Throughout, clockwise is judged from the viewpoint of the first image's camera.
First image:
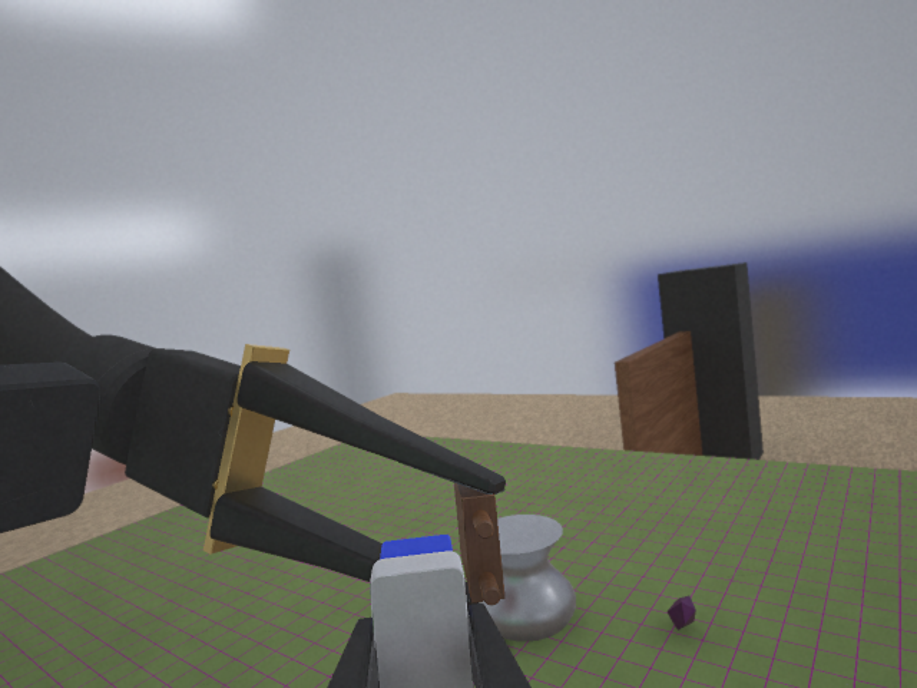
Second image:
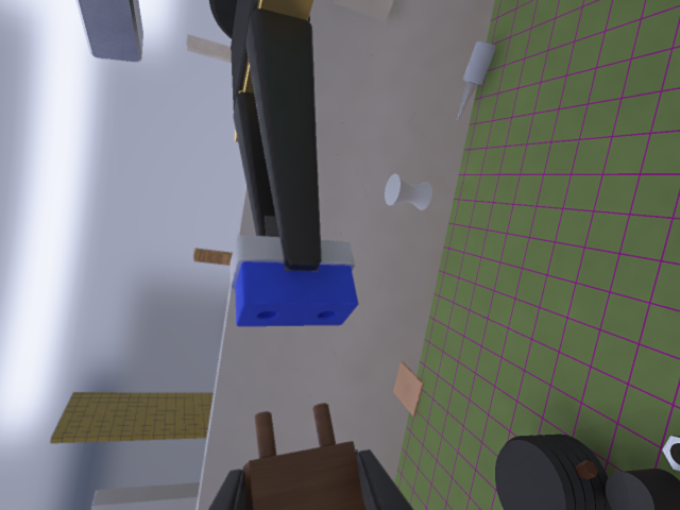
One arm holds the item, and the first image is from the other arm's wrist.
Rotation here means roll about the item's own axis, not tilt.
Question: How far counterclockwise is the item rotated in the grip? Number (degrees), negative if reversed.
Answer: 17.4
